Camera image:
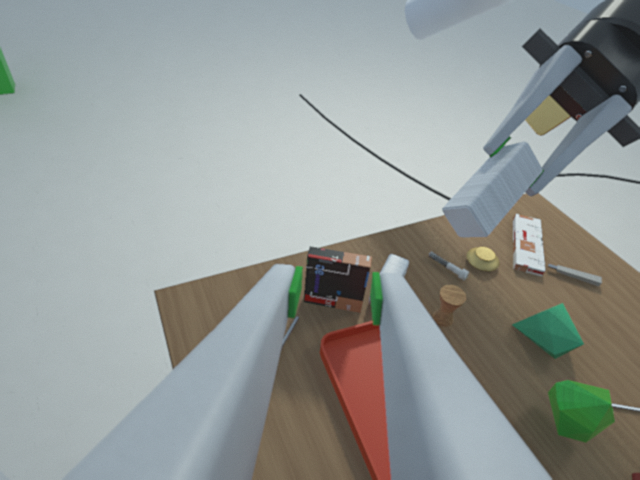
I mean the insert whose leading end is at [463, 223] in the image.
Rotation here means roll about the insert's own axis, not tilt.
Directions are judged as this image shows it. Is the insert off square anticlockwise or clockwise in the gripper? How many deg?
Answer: Clockwise, 19 deg

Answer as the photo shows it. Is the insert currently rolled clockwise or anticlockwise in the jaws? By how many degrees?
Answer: Clockwise, 19 deg

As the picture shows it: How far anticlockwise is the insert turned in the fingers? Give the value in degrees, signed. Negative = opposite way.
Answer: -19

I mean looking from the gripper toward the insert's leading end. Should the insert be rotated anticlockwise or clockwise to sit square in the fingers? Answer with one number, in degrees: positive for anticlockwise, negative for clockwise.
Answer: -19
